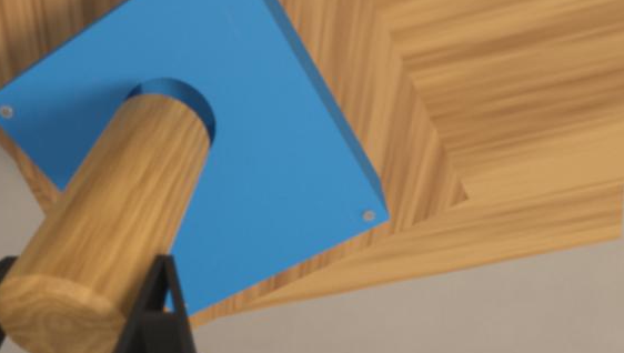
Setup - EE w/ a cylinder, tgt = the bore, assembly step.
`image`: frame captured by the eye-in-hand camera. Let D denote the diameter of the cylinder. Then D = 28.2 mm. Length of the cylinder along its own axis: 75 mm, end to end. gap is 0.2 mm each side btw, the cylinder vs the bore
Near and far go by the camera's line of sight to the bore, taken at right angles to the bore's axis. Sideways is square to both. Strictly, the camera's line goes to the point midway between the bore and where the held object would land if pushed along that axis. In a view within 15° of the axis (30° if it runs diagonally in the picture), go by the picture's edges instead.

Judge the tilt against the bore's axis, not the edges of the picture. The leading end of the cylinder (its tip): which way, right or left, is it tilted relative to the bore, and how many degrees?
Right, 2°

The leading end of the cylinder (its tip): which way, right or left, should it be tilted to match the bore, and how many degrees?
Left, 2°

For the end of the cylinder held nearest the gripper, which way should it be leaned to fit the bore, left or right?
right

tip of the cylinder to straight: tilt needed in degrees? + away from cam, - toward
+11°

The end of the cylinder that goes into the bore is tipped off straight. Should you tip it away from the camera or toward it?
away
